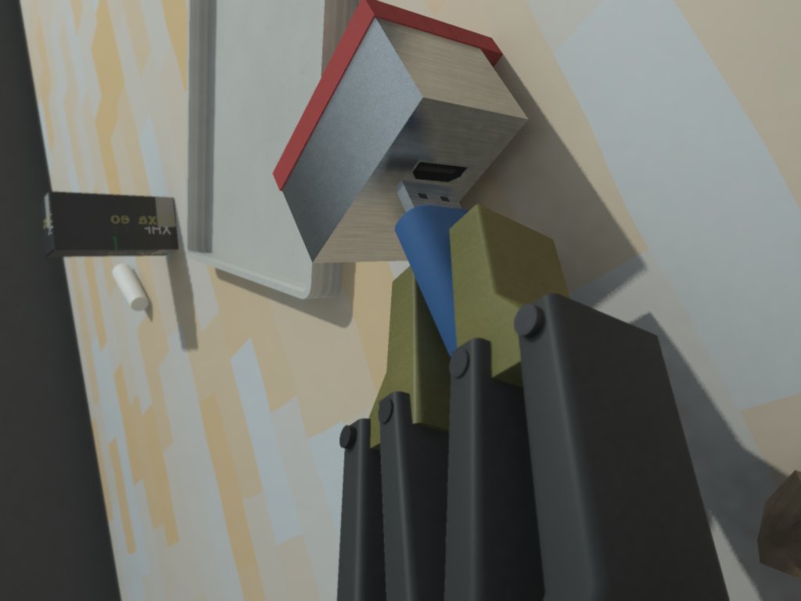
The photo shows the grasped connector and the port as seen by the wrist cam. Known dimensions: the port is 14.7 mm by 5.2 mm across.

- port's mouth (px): (438, 172)
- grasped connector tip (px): (421, 189)
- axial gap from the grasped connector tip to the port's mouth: 3.7 mm
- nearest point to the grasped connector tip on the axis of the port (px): (445, 184)
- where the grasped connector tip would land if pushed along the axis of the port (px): (414, 177)

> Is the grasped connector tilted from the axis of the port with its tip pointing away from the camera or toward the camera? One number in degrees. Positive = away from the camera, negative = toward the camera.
3

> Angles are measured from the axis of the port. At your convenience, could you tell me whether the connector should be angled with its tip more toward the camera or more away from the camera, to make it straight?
Toward

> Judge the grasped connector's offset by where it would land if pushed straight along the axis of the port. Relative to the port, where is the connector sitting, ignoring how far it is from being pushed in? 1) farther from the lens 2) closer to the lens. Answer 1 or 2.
2

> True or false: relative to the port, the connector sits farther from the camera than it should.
False

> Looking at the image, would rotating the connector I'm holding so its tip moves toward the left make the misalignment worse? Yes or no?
No

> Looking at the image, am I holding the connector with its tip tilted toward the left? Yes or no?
No
